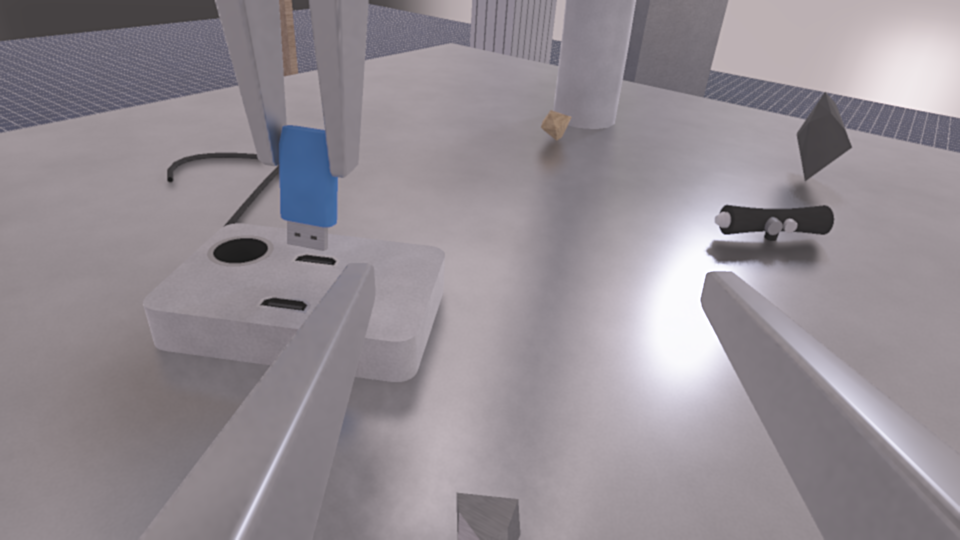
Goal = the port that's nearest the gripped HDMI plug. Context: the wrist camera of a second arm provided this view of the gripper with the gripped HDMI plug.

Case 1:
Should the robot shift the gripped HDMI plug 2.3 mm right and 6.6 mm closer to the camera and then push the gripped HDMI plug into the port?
Not yet. That move goes the wrong way. Tilt the gripped HDMI plug's top 5 degrees left and 9 degrees closer to the camera, pivoting on its tip. Turn it 7 degrees counterclockwise, as seen from its top. Move the gripped HDMI plug 2.3 mm right and 6.6 mm farther from the camera. Then guide it straight in.
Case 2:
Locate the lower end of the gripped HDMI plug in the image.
[308, 245]
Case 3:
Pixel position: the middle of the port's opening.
[316, 259]
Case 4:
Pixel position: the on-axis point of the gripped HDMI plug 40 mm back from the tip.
[308, 129]
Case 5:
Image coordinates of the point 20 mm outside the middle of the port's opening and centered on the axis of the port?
[312, 210]
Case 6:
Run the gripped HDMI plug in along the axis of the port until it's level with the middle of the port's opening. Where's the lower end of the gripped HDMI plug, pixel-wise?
[311, 269]
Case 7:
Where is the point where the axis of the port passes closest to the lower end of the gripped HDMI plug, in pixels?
[314, 236]
